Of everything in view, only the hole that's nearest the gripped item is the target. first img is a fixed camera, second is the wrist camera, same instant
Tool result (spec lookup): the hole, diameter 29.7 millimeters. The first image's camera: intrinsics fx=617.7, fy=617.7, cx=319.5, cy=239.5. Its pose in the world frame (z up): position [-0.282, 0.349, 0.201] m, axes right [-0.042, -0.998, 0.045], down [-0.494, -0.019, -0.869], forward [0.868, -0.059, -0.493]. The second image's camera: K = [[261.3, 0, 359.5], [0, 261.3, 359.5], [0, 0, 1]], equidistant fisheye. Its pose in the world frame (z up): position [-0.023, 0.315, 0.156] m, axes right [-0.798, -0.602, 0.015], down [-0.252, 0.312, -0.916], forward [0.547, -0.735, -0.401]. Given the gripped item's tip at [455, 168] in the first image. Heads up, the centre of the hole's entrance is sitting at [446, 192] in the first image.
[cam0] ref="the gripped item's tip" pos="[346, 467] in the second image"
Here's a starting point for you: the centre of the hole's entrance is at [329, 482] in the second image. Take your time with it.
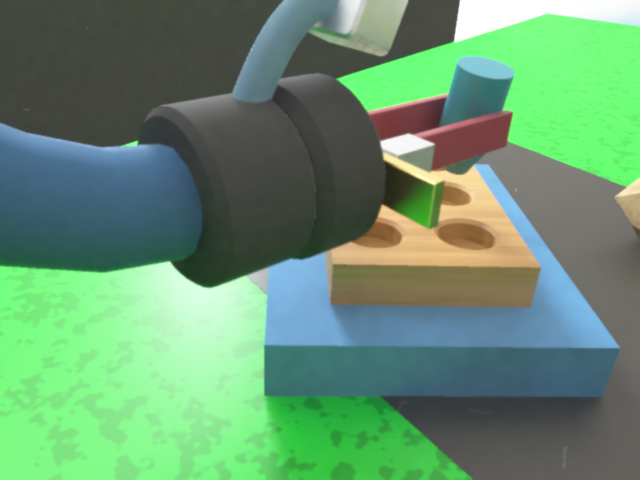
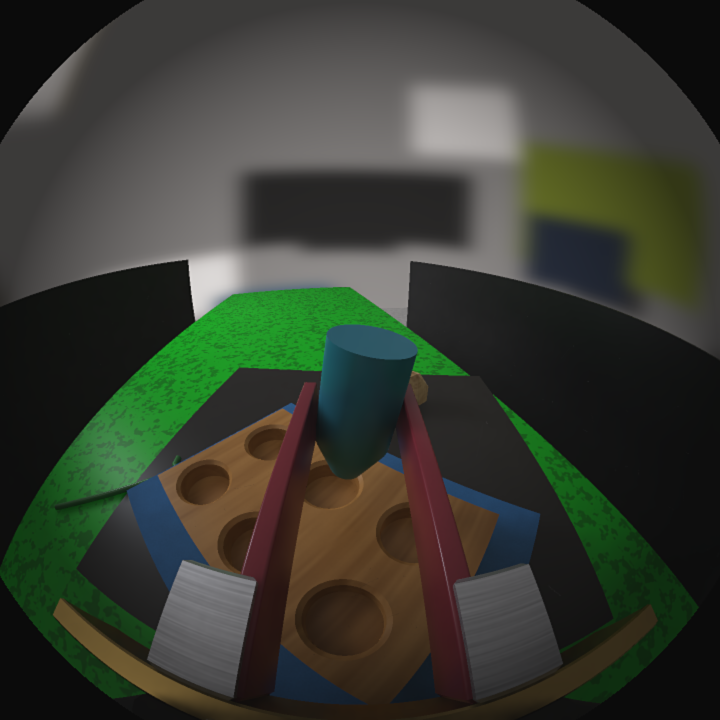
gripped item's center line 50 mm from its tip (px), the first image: [481, 81]
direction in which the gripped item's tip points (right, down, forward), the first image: [-0.13, 0.79, 0.59]
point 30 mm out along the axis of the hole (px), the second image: [325, 438]
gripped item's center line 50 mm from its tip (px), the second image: [368, 361]
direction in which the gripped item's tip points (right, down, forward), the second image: [-0.17, 0.90, 0.41]
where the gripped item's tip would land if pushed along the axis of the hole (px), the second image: [347, 495]
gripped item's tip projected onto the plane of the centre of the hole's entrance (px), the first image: [449, 201]
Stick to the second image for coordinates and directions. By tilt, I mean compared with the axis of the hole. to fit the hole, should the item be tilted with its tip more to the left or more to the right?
right
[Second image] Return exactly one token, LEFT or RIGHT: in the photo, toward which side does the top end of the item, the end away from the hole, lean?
RIGHT
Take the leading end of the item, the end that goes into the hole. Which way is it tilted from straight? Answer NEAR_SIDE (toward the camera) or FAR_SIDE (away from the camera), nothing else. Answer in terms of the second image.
FAR_SIDE
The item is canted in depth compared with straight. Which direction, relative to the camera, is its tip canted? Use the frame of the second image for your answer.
Away from the camera
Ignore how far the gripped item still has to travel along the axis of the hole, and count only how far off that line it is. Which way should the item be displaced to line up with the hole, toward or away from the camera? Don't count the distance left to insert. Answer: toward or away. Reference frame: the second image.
away
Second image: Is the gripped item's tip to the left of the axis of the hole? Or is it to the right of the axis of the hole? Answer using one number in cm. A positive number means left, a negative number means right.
-0.81
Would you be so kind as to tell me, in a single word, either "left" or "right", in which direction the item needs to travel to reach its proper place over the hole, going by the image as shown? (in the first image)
left
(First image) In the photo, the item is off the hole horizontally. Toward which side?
The right side
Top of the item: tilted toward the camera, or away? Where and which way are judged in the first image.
Toward
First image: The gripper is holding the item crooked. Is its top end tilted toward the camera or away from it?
toward
